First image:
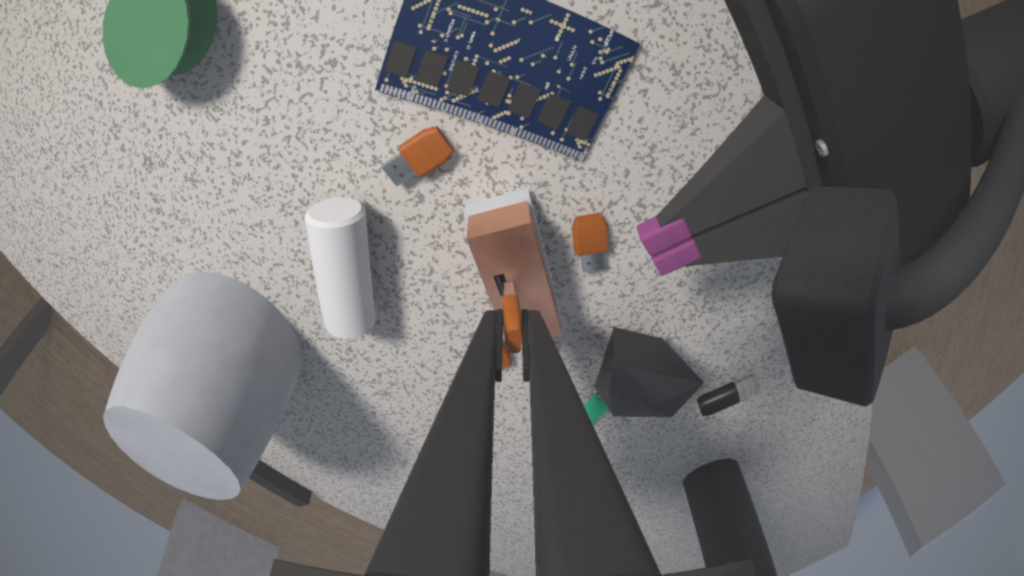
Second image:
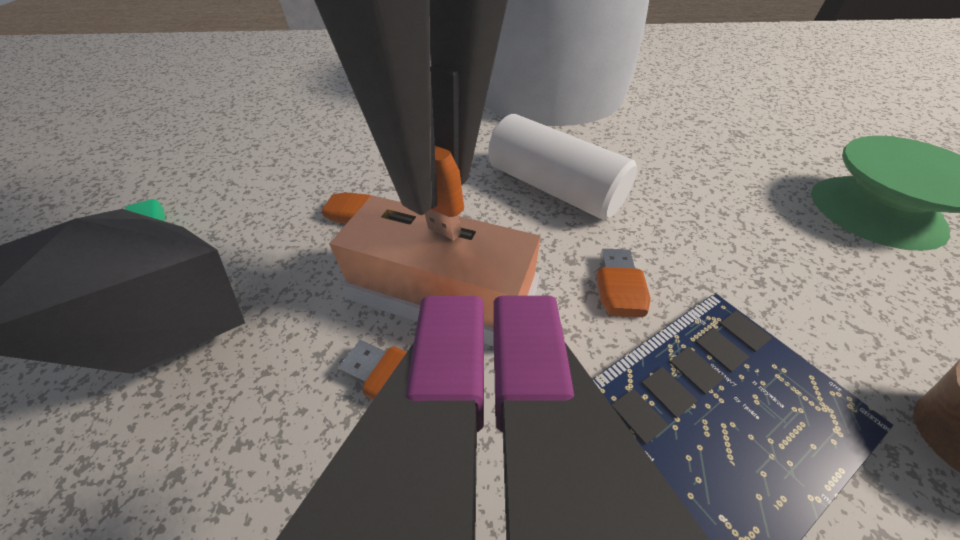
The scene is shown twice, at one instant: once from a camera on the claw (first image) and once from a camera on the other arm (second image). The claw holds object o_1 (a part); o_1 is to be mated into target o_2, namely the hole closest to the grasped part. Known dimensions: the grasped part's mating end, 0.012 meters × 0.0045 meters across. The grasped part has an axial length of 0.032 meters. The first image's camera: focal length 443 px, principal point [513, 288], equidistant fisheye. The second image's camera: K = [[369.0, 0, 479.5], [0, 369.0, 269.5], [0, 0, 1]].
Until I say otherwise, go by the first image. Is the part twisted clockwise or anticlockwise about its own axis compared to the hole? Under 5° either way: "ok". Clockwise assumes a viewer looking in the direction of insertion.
clockwise
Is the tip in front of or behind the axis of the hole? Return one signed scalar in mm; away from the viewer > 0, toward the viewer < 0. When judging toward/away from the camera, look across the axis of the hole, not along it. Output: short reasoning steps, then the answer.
The first image: tip at [508, 292], hole at [502, 285]
The second image: tip at [444, 230], hole at [457, 231]
Let g be the gap along the axis, d the offset away from the first image's camera, and s the offset to the right in the first image
s ≈ 2.6 mm
In the first image it looks 3.3 mm out along the axis: 0.6 g + 0.8 d - 0.01 s = 3.3
In the second image it looks -4.5 mm across the axis (right is positive): -0.78 d - 0.63 s = -4.5
Solving: g = 0.7 mm, d = 3.7 mm
Answer: 3.7
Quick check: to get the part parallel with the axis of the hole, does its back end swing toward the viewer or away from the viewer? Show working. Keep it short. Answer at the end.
Tip at [508, 292]
30 mm back along its center line: [514, 338]
If it were straight, that would be at [510, 336]
The difference has a component of 2.4 px away from the viewer
At about 1.75 px/mm, that's 2.4 / 1.75 = 1.4 mm
Its back end leans asin(1.4 / 30) = 3° that way, so its tip points toward the viewer
Answer: toward
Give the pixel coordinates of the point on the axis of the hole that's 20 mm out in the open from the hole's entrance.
[503, 313]
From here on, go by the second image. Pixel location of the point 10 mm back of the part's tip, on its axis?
[440, 209]
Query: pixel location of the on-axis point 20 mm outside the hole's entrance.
[453, 184]
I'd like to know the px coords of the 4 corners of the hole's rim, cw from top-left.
[444, 223], [476, 231], [471, 240], [438, 232]
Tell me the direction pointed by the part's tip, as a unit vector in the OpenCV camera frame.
[0.08, 0.64, 0.76]
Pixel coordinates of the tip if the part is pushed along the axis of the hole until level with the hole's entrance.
[444, 231]
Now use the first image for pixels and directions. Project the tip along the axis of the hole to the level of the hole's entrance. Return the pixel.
[508, 291]
